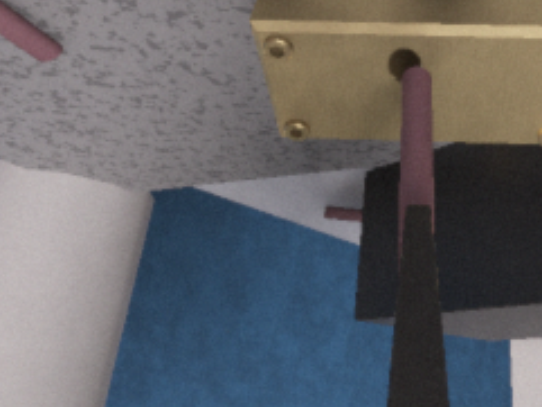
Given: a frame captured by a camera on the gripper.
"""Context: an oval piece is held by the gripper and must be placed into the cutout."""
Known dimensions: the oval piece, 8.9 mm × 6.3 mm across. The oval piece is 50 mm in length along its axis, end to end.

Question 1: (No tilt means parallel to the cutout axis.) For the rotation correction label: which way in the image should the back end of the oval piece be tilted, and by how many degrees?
Left, 2°
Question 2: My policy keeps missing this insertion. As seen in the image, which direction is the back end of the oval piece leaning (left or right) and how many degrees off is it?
Right, 2 degrees
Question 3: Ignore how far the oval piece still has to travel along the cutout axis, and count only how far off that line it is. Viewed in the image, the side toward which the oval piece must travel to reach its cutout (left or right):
Left
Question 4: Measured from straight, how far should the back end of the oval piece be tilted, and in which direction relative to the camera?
8°, toward the camera
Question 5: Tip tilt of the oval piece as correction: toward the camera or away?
As correction, the tip should be tilted 8° away from the camera.
